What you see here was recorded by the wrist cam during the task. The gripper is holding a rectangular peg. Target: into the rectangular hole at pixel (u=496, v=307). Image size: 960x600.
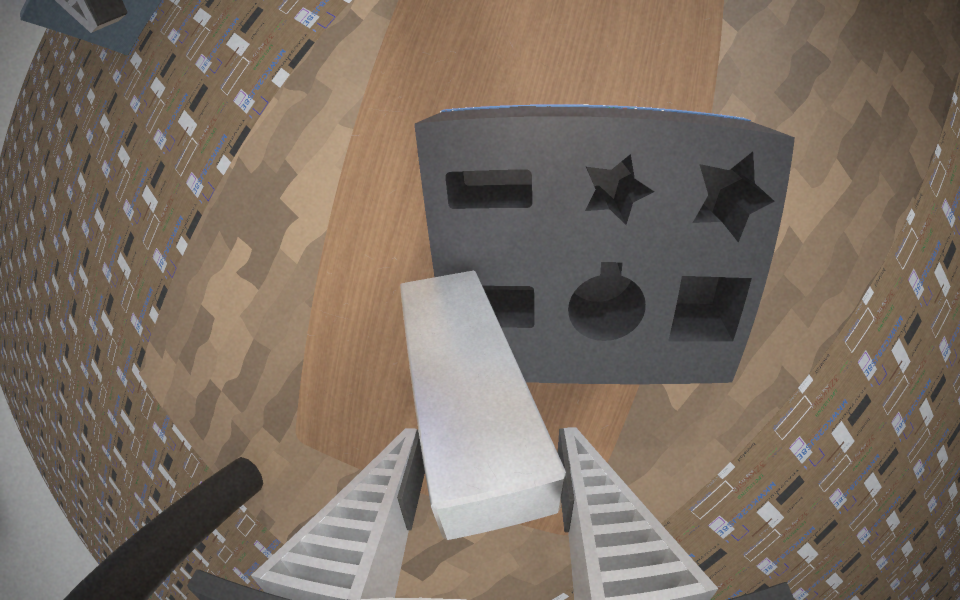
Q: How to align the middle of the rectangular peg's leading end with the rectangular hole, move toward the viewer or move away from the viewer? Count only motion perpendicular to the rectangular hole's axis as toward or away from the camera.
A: away
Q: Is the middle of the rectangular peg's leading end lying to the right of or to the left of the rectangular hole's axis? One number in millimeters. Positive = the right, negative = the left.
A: -25.7
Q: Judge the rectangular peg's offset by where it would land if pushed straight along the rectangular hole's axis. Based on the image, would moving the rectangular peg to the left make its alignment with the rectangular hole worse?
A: Yes
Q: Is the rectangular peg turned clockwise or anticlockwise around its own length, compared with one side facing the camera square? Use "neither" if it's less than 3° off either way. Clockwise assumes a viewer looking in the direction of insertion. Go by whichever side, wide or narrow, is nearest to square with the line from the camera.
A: clockwise
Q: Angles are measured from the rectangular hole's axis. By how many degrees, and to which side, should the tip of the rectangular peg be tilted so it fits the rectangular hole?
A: 20.6° to the right
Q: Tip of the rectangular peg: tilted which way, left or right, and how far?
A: 20.6° to the left
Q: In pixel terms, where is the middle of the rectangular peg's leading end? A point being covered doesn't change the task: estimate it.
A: (440, 296)
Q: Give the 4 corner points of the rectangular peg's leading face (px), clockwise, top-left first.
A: (402, 284), (472, 271), (475, 307), (409, 319)
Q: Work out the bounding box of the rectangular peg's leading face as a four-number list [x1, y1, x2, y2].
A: [402, 271, 475, 319]
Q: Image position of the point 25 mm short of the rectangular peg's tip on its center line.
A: (449, 328)
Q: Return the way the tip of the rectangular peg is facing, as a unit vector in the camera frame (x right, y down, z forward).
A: [-0.22, -0.52, 0.82]
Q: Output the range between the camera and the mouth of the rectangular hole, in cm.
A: 18.8 cm
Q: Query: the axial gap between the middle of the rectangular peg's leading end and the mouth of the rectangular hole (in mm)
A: 7.9
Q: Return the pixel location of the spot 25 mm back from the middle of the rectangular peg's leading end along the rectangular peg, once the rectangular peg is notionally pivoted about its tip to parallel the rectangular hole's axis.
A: (425, 329)
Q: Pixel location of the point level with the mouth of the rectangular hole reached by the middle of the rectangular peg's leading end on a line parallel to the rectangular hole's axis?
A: (444, 287)
